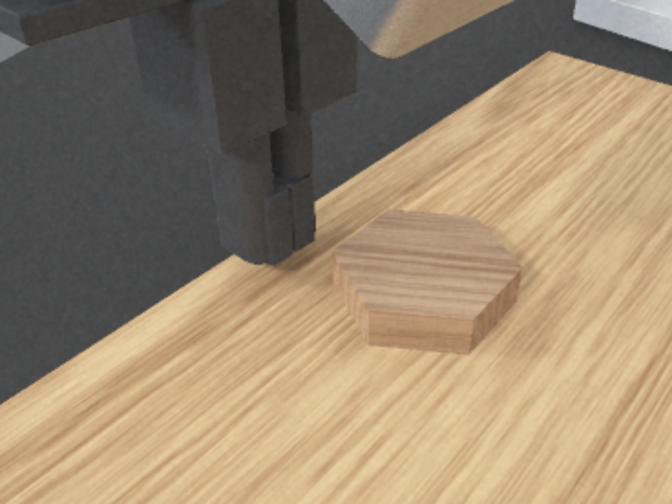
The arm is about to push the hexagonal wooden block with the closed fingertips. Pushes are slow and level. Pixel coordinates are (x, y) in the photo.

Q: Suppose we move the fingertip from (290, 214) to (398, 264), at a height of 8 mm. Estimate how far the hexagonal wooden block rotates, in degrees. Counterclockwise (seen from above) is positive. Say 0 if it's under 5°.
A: 0
